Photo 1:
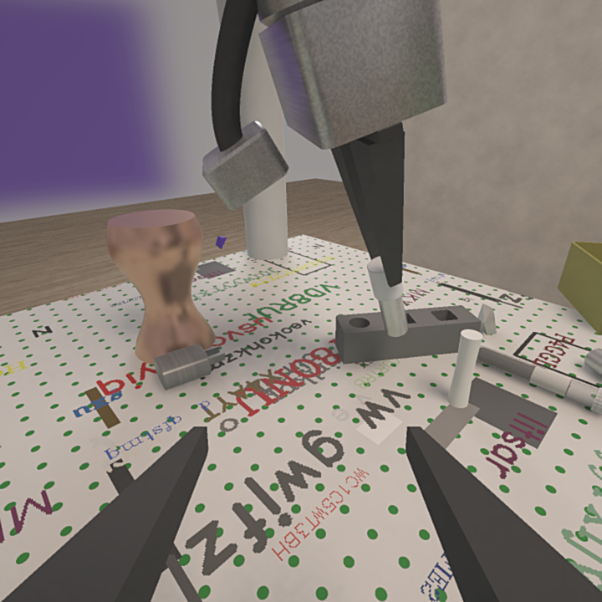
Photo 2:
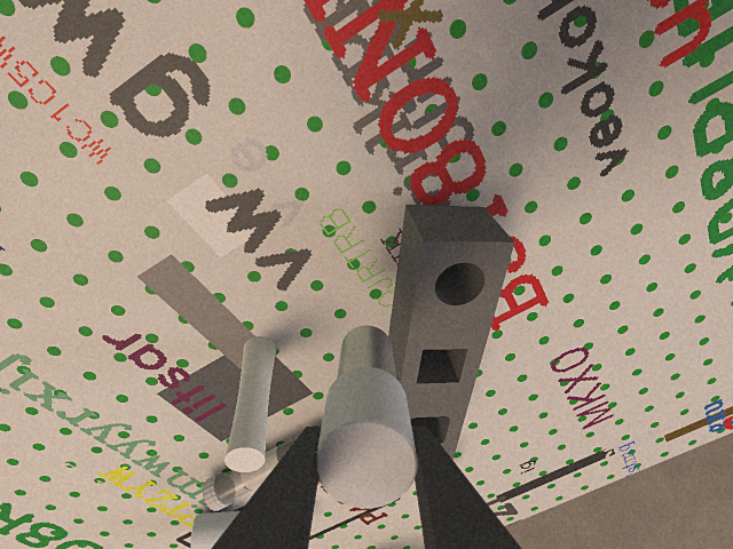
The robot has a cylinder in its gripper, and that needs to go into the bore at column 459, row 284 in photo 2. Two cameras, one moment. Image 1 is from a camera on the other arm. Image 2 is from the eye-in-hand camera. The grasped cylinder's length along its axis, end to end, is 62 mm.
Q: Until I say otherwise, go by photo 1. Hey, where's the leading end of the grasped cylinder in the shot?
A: (396, 329)
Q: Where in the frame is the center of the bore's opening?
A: (359, 322)
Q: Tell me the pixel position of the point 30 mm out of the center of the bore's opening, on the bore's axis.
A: (361, 290)
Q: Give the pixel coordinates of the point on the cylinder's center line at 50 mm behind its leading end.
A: (385, 277)
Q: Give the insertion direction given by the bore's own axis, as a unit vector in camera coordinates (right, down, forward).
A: [0.01, 0.90, 0.43]
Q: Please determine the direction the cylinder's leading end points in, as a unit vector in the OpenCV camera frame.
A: [0.30, 0.77, 0.57]
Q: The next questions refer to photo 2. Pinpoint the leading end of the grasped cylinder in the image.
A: (366, 348)
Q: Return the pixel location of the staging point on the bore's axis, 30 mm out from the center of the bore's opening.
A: (490, 341)
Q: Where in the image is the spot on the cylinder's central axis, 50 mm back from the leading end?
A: (366, 433)
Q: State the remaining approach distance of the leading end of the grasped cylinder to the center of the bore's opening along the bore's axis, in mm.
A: 9.8 mm
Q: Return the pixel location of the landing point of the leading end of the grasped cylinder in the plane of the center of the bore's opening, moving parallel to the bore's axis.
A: (363, 330)
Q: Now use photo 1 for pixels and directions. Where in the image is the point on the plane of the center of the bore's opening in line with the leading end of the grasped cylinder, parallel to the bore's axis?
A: (395, 340)
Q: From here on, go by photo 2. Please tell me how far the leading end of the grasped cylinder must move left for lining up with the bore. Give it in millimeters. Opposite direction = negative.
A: -37.5
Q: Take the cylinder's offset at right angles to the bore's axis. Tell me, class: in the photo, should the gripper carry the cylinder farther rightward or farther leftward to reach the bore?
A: It should carry it farther rightward.
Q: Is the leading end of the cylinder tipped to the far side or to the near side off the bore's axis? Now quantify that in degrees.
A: Far side, 20 degrees
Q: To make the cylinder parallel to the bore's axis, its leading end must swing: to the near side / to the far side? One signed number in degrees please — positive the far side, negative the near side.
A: -20
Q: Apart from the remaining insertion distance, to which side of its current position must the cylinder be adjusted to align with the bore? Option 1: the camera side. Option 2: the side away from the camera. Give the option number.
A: 1
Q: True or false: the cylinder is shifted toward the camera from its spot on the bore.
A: False
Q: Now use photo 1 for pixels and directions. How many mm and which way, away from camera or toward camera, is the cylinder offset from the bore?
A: 23.2 mm toward the camera.
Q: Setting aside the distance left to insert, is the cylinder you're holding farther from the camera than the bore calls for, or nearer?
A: Nearer
